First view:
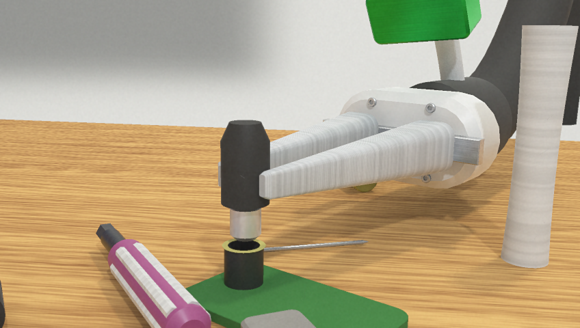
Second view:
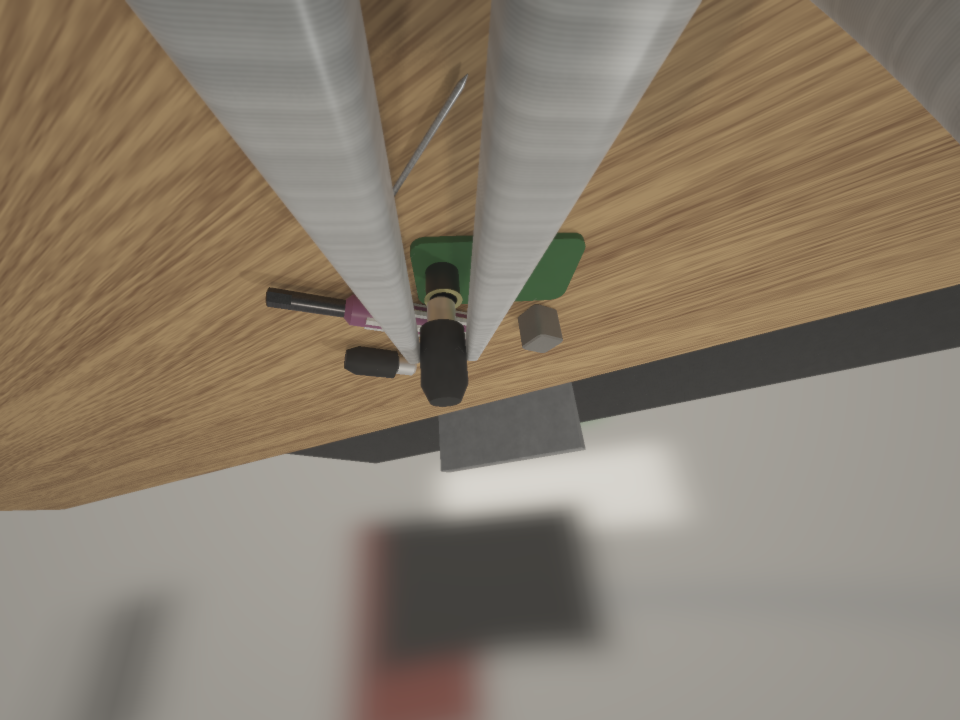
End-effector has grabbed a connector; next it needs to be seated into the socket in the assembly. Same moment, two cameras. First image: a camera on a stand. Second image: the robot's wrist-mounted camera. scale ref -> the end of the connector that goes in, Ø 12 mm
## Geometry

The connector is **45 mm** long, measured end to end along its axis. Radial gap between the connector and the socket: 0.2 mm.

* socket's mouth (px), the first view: [243, 245]
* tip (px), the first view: [245, 237]
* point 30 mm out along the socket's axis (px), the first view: [244, 168]
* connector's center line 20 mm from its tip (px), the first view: [245, 187]
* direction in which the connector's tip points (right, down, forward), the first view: [-0.01, 0.98, 0.22]
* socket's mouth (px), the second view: [443, 300]
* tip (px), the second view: [440, 301]
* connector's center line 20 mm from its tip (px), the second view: [442, 343]
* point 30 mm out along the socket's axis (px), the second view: [446, 362]
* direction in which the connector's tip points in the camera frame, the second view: [-0.09, -0.91, 0.40]
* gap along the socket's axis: 2.2 mm
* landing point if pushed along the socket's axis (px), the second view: [440, 297]
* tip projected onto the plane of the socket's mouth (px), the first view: [245, 243]
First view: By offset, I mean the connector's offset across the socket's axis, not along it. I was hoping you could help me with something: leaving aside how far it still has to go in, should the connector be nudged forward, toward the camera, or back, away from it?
forward
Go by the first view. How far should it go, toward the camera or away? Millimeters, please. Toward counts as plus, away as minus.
+2.3 mm
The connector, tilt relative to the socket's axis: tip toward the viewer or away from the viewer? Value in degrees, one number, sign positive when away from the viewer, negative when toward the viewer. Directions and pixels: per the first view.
0
